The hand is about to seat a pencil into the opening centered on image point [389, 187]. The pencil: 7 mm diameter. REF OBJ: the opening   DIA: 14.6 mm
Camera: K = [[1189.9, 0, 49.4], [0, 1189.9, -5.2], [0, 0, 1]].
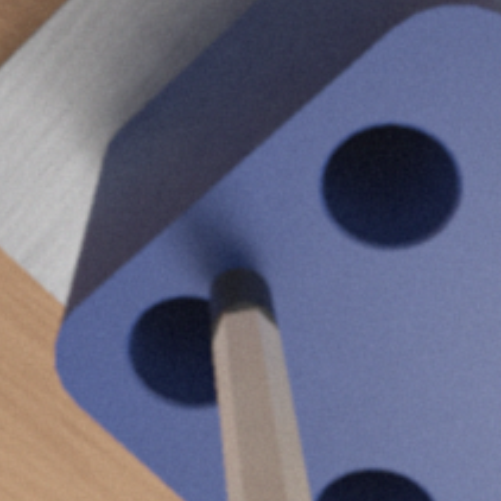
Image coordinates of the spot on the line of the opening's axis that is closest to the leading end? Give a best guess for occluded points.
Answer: [391, 192]
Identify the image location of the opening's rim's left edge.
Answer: [322, 193]
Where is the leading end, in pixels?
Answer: [239, 290]
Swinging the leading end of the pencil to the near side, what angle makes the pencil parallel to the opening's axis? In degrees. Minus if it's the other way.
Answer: -1
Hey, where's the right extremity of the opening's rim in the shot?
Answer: [458, 180]
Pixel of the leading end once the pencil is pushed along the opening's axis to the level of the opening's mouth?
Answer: [239, 285]
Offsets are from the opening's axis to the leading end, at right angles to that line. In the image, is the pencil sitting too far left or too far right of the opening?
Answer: Left
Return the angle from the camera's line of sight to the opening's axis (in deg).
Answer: 26
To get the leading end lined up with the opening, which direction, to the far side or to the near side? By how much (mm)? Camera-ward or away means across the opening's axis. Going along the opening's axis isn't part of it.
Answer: 10 mm to the near side
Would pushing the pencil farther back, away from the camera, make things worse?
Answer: Yes
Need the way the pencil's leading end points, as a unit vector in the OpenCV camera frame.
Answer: [0.08, -0.29, 0.96]
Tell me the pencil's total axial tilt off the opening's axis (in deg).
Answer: 4
